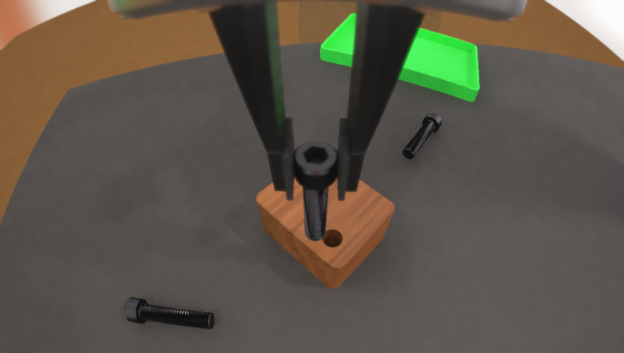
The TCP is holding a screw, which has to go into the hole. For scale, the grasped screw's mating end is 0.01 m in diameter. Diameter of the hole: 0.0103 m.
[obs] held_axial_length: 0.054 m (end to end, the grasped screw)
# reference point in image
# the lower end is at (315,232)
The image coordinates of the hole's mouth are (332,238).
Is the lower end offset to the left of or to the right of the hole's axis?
Left

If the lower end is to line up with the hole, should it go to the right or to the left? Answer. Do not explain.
Right

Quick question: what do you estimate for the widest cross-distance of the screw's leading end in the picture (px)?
20 px

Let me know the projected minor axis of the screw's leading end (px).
18 px

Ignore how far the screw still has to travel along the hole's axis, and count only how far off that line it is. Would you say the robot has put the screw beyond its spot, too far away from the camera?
No

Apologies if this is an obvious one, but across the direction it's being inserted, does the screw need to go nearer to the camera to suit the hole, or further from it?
further

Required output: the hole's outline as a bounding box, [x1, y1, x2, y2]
[322, 229, 342, 247]

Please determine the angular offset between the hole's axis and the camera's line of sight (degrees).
27°

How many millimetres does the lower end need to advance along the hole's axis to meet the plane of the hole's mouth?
10.1 mm

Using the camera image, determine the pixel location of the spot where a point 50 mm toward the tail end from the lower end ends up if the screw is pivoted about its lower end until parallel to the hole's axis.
(315,162)

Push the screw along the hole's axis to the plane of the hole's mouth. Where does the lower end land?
(315,241)

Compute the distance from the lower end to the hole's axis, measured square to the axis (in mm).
9.0 mm
